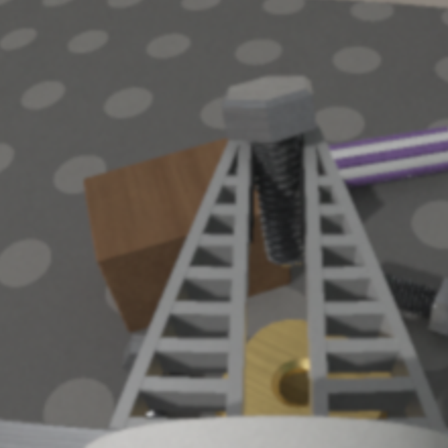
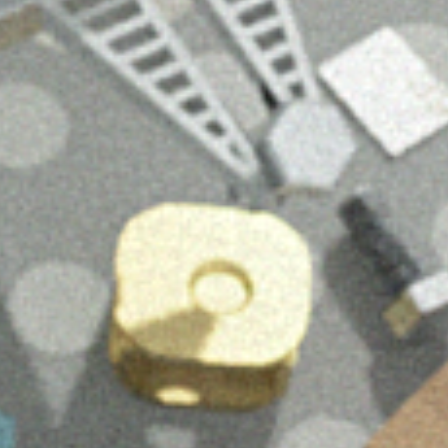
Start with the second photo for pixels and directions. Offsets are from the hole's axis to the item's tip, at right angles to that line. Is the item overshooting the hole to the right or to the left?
right

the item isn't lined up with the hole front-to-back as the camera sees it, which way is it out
forward, toward the camera

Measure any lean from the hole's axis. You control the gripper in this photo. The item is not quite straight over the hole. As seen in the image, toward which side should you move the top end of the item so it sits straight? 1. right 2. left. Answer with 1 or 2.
2

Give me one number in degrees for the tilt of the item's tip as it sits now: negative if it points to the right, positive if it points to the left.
+15°

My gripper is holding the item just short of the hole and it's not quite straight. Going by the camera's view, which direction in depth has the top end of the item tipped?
Toward the camera
